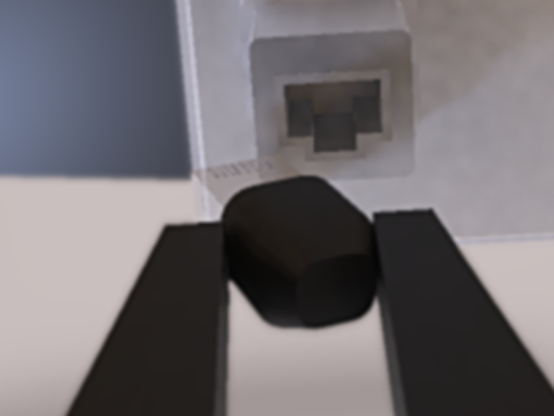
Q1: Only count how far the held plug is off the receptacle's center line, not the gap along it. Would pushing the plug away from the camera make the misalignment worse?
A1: Yes

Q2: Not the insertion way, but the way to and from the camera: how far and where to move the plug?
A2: 9.3 mm closer to the camera

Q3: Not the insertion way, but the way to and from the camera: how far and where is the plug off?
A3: 9.3 mm too far from the camera

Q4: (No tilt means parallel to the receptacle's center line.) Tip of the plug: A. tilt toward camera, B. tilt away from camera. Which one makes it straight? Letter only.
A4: A

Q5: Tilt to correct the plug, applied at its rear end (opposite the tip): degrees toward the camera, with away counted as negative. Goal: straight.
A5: -2°

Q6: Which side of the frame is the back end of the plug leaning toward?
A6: Right

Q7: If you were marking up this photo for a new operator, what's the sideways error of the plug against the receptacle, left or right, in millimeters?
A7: Left, 11.7 mm

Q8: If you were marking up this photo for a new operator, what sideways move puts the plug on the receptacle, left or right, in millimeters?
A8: Right, 11.7 mm

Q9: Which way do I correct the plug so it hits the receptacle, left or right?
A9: right
